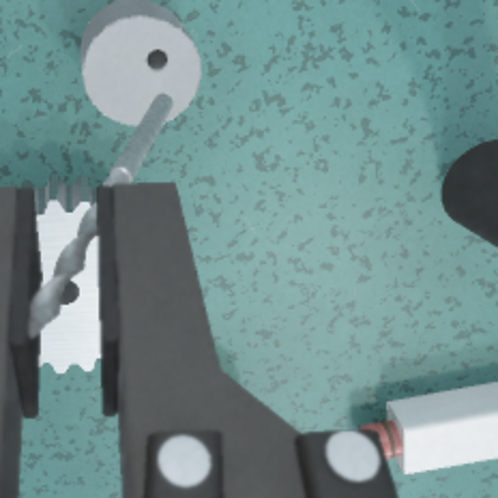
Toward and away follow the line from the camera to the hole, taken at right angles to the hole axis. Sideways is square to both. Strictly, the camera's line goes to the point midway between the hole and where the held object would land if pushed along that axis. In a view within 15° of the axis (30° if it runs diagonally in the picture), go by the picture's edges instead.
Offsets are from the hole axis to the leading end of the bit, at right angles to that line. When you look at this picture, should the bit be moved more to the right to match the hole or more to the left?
right
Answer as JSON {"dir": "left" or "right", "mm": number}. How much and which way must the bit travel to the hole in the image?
{"dir": "right", "mm": 1.7}
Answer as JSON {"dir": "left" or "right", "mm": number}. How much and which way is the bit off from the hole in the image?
{"dir": "left", "mm": 1.7}
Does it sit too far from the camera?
Yes.
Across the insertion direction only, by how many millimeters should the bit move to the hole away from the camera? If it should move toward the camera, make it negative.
-2.1 mm
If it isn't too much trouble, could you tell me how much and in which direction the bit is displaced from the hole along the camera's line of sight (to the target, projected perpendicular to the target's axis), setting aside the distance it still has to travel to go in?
2.1 mm away from the camera
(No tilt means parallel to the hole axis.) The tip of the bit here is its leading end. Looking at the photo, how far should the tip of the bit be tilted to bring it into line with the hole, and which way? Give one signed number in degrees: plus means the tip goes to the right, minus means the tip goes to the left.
-21.3°
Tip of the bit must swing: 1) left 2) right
1
